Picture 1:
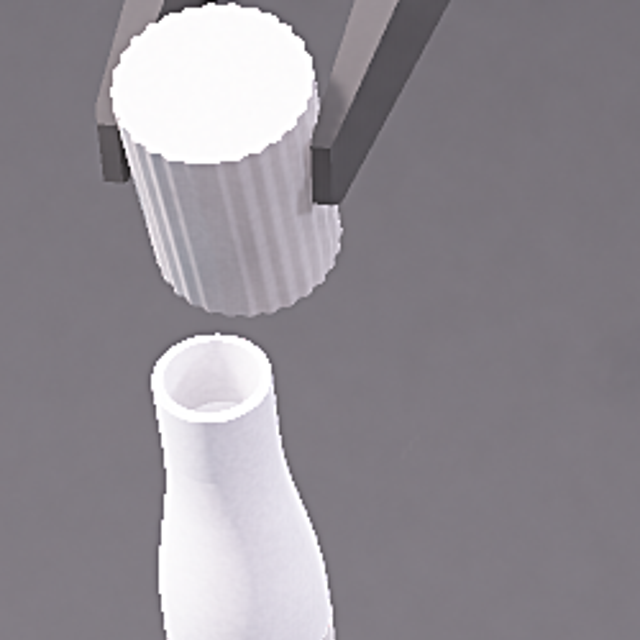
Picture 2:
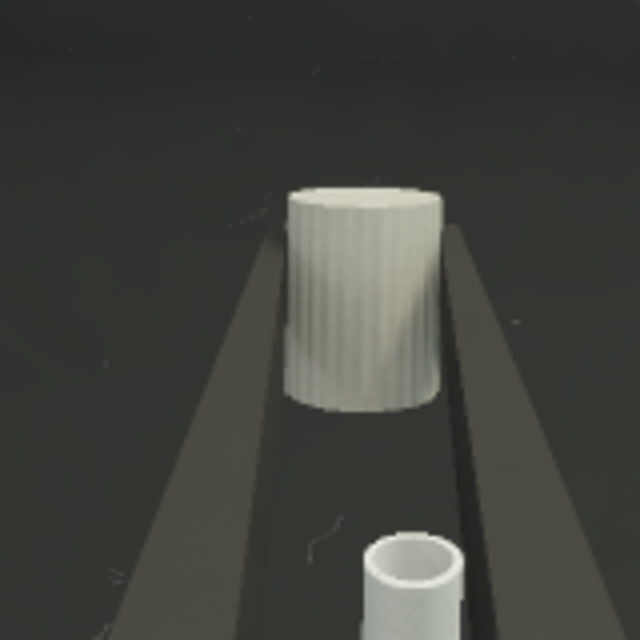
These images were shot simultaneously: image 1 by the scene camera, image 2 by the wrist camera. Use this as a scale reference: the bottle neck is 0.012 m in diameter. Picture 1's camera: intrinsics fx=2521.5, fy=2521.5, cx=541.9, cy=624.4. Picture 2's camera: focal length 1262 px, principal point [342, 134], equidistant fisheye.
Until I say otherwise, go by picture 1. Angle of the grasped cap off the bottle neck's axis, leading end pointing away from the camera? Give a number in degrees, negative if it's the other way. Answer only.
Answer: 9.3
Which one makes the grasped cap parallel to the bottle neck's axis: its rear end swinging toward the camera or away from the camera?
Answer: away
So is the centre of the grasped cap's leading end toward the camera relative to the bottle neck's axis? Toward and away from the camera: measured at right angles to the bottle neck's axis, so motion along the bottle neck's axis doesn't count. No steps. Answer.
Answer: yes
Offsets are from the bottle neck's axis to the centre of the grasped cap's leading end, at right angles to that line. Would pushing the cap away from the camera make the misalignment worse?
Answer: No
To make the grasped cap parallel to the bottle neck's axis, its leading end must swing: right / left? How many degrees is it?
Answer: left, 3.7°
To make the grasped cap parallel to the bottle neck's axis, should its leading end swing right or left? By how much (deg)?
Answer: left, 3.7°
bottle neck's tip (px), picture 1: [211, 376]
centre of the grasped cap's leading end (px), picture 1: [248, 239]
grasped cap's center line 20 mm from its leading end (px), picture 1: [216, 100]
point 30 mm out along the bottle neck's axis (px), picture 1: [177, 151]
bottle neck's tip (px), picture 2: [413, 558]
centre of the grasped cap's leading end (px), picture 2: [361, 390]
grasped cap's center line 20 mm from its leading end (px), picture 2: [364, 217]
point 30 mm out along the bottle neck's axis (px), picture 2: [419, 332]
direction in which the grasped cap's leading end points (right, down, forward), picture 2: [-0.01, 1.00, 0.08]
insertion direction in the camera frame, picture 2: [0.00, 0.97, 0.25]
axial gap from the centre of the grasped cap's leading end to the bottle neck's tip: 21.9 mm
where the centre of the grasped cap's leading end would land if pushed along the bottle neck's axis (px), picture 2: [360, 549]
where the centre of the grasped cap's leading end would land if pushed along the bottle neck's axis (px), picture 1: [269, 398]
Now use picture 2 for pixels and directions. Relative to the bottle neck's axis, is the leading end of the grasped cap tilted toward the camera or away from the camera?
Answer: toward
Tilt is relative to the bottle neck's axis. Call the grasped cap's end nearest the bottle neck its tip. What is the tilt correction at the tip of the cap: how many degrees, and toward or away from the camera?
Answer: 9.9° away from the camera
